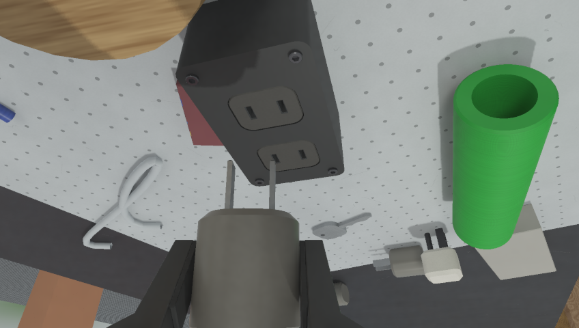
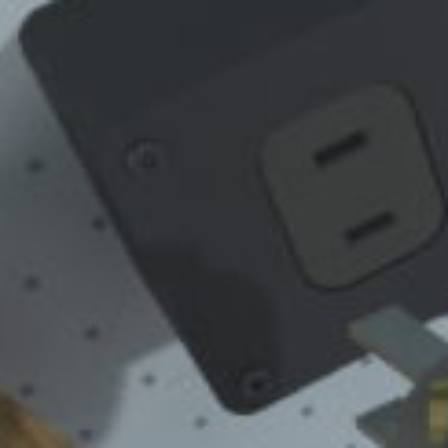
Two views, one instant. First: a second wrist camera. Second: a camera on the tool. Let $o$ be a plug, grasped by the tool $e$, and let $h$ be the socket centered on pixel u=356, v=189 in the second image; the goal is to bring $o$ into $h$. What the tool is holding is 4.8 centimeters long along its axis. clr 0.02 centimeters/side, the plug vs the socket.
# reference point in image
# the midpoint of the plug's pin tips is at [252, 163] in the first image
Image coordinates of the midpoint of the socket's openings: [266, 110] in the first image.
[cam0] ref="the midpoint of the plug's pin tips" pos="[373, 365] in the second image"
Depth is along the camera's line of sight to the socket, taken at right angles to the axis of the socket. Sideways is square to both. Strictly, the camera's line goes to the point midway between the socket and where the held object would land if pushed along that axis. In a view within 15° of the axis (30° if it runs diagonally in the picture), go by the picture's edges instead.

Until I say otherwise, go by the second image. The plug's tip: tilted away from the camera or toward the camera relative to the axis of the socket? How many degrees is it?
Toward, 7°
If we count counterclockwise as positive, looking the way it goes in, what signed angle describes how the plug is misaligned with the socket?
-15°
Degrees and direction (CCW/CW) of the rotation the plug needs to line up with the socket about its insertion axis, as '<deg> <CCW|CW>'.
15 CCW
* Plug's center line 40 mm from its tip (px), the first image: [246, 302]
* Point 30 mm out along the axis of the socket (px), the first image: [263, 176]
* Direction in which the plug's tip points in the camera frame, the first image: [0.00, -0.93, 0.36]
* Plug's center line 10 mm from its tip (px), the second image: [428, 407]
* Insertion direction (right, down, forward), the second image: [-0.48, -0.57, 0.67]
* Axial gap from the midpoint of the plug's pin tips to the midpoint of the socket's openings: 33.0 mm
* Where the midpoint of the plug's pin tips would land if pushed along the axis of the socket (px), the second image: [268, 228]
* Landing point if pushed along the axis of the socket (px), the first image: [257, 87]
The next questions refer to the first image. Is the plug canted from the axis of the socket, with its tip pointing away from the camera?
No
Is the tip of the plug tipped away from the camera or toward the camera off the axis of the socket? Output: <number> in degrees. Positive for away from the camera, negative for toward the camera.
-13
